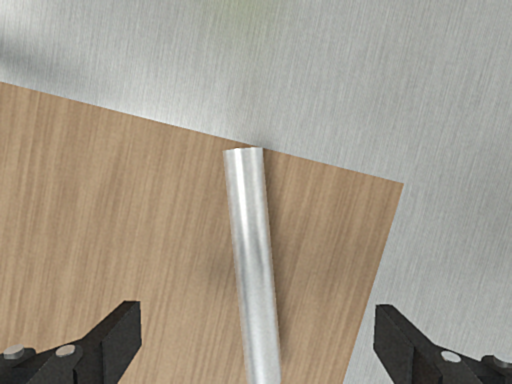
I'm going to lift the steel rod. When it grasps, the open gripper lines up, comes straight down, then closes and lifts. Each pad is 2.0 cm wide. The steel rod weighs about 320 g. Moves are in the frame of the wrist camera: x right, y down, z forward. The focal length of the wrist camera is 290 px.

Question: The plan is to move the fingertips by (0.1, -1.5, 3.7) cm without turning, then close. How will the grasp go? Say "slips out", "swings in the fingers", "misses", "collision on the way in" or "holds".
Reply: holds

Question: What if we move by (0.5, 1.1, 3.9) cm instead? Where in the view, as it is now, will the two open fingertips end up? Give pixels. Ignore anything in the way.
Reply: (178, 311) and (354, 314)

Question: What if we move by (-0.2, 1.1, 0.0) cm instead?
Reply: (136, 348) and (368, 351)

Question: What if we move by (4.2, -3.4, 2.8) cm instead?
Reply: (244, 232) and (433, 234)
